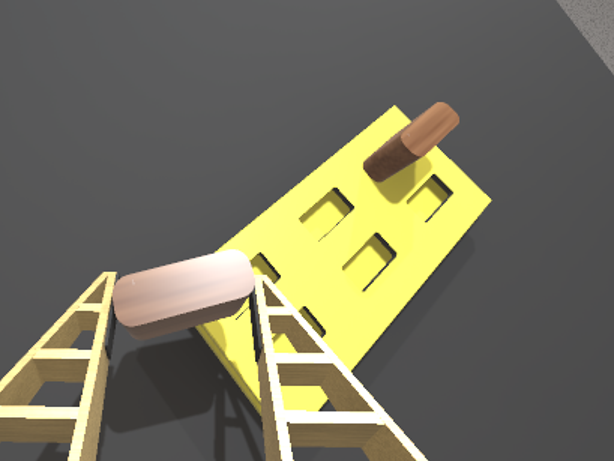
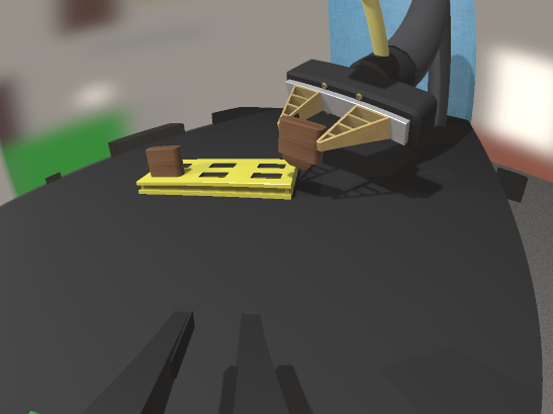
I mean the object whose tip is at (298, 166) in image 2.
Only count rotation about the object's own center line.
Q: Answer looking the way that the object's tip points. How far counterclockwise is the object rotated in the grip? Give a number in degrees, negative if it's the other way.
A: 15.3
